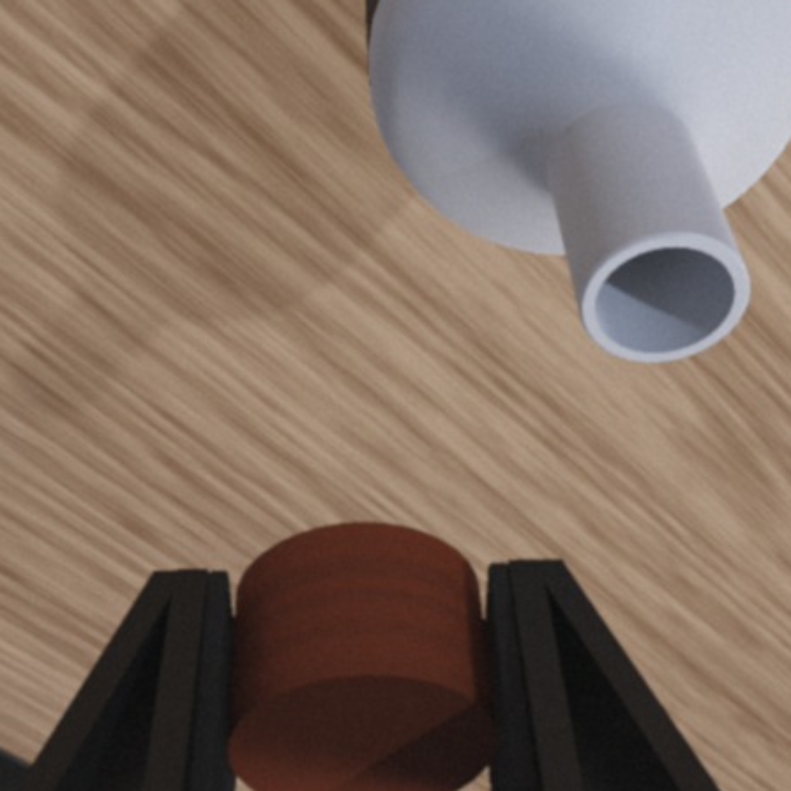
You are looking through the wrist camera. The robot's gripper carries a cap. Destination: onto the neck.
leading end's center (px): (357, 595)
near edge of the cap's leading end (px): (336, 521)
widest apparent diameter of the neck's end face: 173 px
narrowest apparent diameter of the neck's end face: 126 px
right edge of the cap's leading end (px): (478, 579)
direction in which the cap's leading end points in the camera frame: [-0.05, -0.61, 0.79]
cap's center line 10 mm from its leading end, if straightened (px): (359, 710)
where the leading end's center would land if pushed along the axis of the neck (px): (356, 504)

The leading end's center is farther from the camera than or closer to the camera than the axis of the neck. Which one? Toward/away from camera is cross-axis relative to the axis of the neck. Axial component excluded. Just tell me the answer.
farther

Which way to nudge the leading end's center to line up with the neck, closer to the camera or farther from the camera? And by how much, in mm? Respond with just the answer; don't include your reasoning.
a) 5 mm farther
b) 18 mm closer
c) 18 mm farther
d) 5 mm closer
b

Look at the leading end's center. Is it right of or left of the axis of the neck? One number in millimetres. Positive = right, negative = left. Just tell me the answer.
-27

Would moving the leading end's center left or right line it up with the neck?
right

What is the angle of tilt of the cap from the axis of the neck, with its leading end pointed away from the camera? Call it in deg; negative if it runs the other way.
-3
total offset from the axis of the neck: 33 mm
